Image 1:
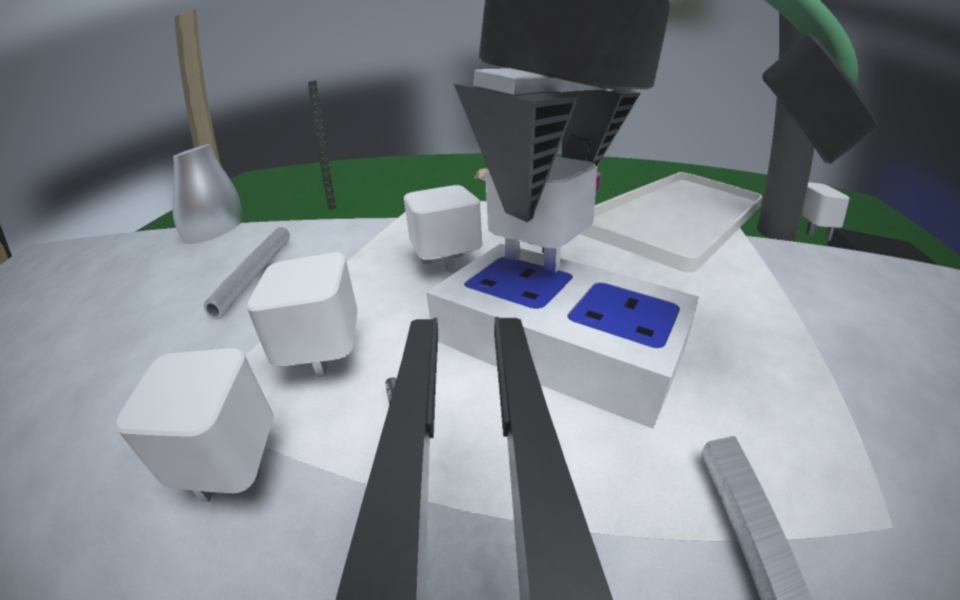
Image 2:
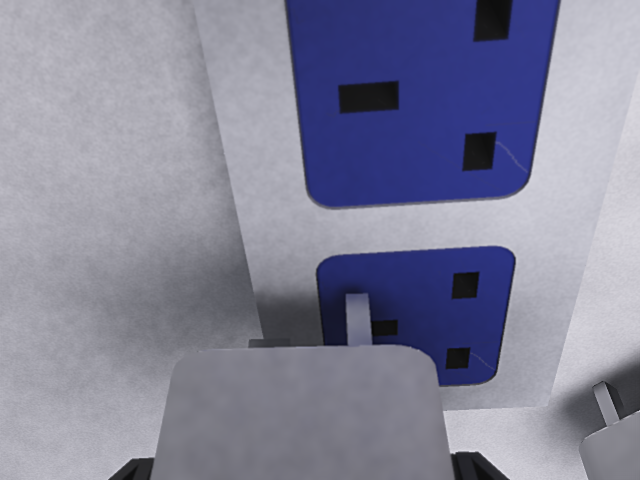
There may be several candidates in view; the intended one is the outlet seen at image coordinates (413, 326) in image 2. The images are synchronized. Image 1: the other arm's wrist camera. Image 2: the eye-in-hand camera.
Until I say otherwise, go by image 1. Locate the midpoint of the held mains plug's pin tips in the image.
(541, 256)
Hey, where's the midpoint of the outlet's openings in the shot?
(519, 279)
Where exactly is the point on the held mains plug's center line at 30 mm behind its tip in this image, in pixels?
(542, 199)
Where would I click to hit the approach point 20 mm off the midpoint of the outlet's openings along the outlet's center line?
(519, 240)
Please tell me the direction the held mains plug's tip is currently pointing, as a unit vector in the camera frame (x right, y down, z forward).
[0.05, 0.85, 0.53]
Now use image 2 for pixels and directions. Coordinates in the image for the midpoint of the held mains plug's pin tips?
(308, 342)
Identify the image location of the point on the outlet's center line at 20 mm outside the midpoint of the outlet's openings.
(426, 413)
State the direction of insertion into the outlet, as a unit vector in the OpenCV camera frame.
[0.00, -0.66, 0.75]
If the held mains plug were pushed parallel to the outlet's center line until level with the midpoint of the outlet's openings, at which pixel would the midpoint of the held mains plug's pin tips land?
(308, 330)
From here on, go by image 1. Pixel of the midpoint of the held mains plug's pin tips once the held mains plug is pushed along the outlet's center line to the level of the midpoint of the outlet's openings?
(541, 262)
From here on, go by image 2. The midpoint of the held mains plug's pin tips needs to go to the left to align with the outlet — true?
no
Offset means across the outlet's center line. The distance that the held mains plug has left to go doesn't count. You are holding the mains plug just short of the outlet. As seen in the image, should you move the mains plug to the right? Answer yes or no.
Yes
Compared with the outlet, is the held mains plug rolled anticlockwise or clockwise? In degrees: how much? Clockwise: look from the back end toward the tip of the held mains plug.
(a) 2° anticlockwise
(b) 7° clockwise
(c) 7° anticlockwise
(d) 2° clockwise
d
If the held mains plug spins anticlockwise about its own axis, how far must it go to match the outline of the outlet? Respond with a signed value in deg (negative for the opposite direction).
+2
